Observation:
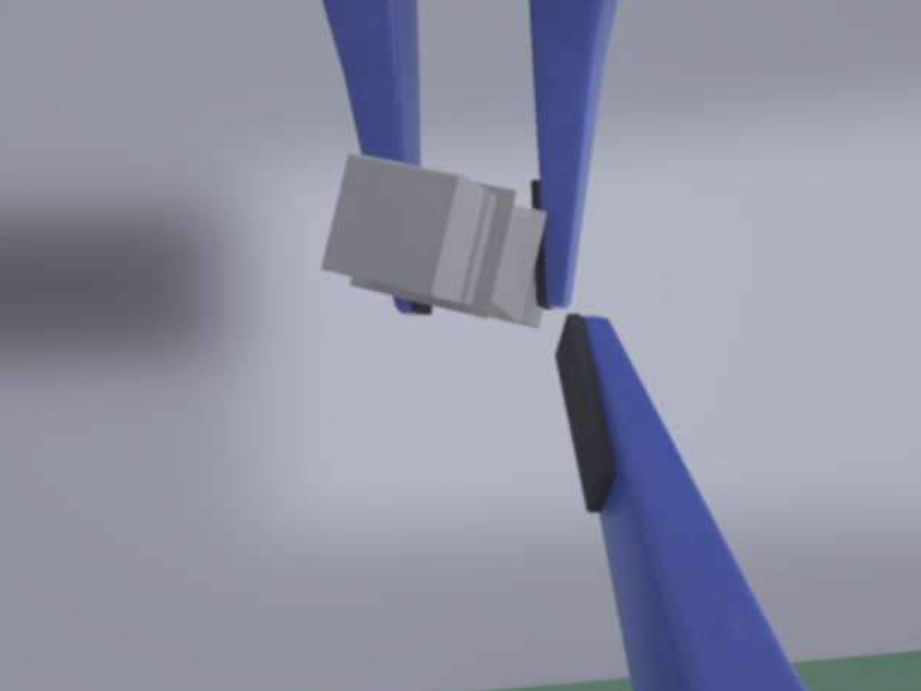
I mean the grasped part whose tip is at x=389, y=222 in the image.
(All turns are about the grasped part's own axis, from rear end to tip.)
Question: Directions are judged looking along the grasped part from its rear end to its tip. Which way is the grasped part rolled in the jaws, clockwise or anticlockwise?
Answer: Anticlockwise
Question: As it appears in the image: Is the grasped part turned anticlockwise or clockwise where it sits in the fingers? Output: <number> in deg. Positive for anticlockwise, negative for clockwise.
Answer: -16.1
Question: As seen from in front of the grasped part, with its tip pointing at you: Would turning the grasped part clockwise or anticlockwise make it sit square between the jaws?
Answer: Anticlockwise
